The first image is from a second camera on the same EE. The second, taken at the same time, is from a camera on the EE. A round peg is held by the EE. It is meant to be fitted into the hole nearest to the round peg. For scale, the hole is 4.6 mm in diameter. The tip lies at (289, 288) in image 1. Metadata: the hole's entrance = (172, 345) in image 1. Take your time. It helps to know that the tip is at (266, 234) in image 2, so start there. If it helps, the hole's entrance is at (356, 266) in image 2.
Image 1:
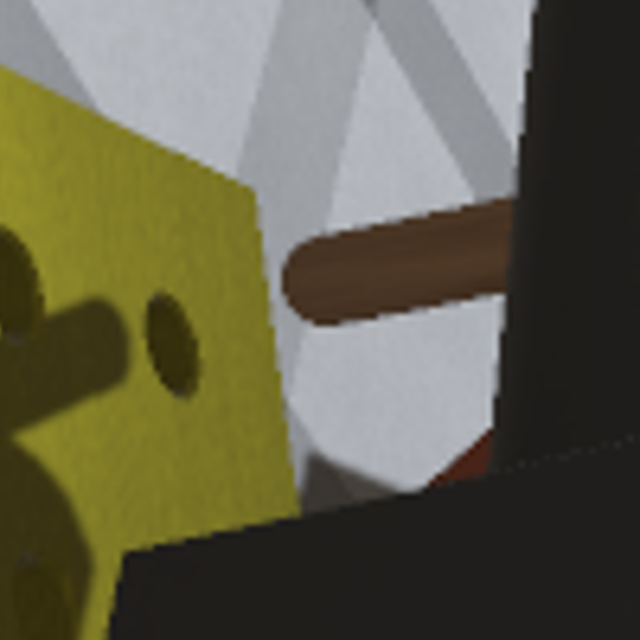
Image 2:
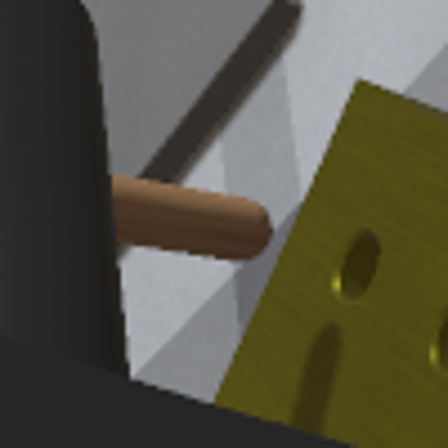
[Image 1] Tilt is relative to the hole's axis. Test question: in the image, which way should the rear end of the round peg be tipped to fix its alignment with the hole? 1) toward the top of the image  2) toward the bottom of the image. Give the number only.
1
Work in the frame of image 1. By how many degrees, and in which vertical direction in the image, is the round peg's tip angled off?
2° up
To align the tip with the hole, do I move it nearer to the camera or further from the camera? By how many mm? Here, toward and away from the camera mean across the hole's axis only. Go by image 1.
0 mm
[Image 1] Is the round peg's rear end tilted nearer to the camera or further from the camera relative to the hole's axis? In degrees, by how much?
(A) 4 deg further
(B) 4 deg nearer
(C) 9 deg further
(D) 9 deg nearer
D
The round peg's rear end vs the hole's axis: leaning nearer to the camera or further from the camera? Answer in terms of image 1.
Nearer
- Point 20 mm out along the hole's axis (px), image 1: (575, 246)
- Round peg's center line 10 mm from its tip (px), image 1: (479, 250)
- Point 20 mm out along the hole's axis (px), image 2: (87, 171)
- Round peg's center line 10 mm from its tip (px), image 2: (130, 211)
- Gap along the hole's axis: 6 mm
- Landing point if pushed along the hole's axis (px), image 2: (346, 261)
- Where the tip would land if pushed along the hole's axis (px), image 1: (168, 317)
